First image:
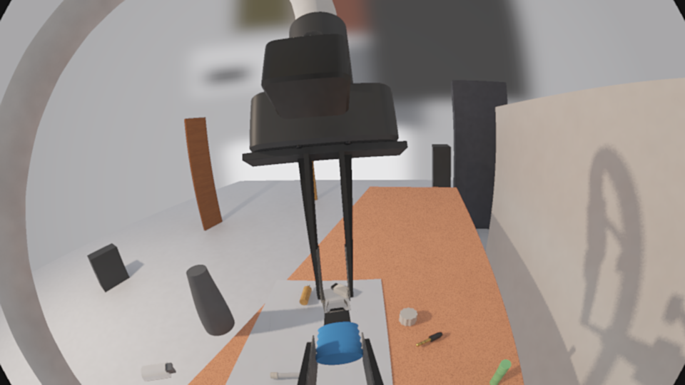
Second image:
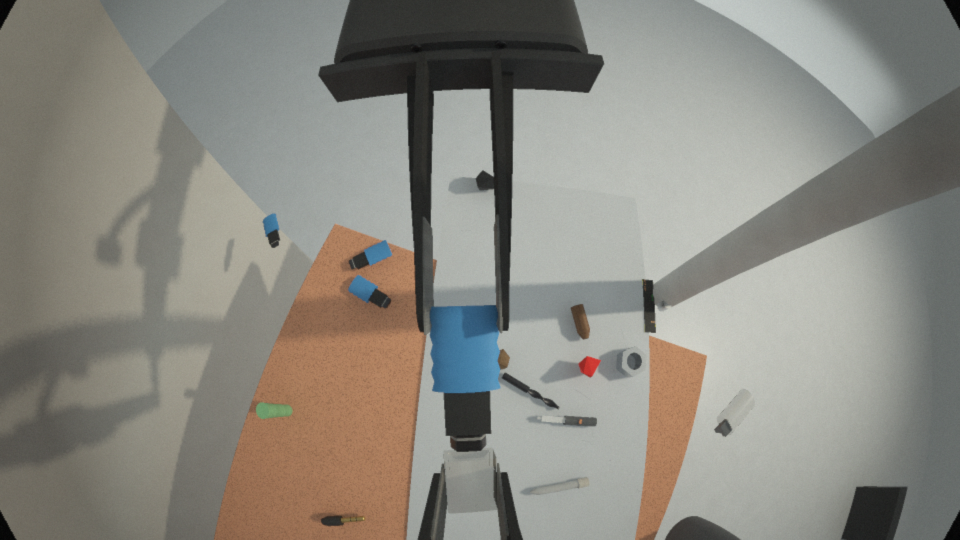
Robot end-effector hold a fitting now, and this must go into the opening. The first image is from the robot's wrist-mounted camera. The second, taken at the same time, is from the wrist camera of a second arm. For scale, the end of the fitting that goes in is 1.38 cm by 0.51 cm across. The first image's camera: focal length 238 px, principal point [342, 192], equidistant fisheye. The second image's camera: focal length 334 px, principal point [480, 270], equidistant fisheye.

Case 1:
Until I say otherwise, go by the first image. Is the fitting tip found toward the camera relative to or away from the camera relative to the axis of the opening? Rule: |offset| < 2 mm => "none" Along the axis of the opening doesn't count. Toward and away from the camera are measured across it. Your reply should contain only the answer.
Away
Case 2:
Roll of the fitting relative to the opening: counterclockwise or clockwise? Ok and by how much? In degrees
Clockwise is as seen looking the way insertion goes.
Clockwise, 1.5 deg
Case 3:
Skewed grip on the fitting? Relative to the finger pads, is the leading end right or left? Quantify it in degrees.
Left, 0.1 deg
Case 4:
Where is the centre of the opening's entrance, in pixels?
[336, 306]
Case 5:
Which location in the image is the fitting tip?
[337, 310]
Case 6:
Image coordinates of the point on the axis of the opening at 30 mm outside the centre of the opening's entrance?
[337, 328]
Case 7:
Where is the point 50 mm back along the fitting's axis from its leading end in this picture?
[339, 353]
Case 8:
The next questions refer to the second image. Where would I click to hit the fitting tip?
[468, 449]
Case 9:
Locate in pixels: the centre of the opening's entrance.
[469, 454]
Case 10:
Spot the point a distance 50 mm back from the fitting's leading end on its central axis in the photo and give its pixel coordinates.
[464, 319]
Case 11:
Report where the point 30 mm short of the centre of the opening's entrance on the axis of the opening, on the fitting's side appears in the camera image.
[466, 378]
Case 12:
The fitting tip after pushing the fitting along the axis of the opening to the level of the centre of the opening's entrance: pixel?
[468, 451]
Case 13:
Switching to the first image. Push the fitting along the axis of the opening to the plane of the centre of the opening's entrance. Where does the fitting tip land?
[337, 310]
